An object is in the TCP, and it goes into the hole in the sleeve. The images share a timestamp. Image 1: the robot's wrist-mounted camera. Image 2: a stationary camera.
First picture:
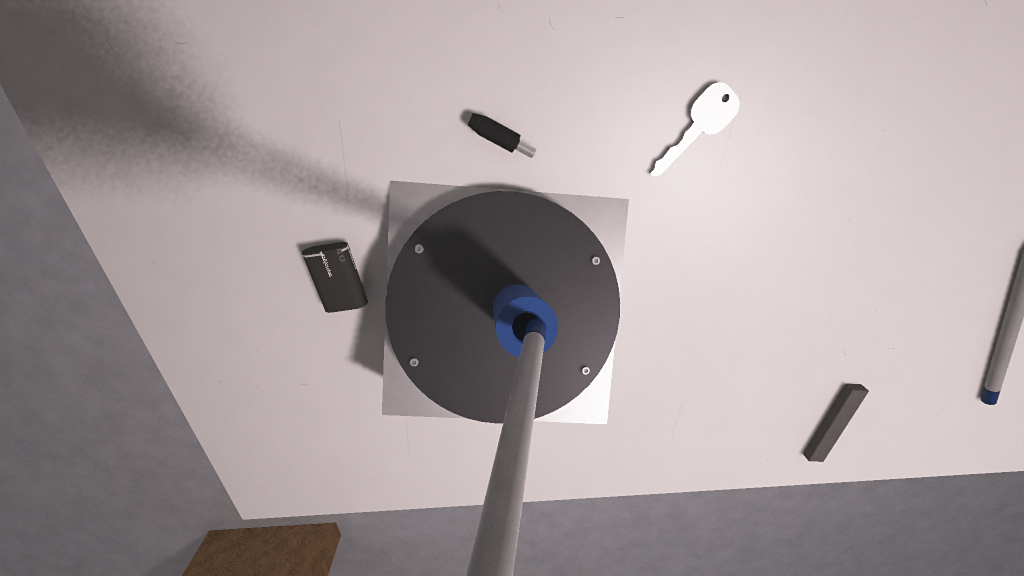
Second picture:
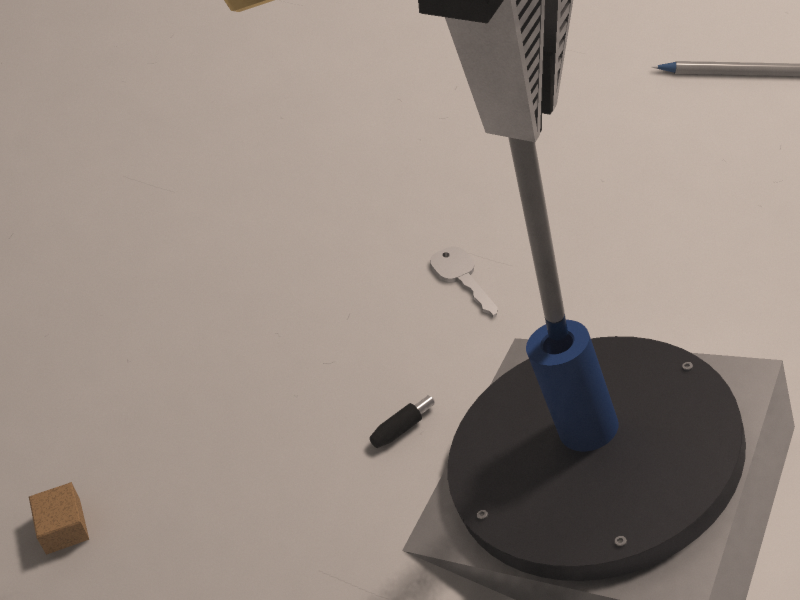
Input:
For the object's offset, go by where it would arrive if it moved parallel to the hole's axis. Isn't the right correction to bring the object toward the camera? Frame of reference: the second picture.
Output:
Yes
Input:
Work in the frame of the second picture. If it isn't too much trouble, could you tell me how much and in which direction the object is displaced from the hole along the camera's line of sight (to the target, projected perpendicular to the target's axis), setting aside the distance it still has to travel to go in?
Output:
4 mm away from the camera
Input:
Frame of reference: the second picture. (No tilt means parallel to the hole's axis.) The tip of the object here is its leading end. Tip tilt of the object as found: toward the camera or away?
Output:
As found, the tip is tilted 16° away from the camera.
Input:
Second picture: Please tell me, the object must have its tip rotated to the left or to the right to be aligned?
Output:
To the right.
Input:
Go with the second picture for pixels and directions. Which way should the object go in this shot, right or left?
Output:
It should go left.
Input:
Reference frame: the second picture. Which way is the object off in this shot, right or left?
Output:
It's off to the right.
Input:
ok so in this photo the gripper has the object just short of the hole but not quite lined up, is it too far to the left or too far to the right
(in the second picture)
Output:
too far to the right
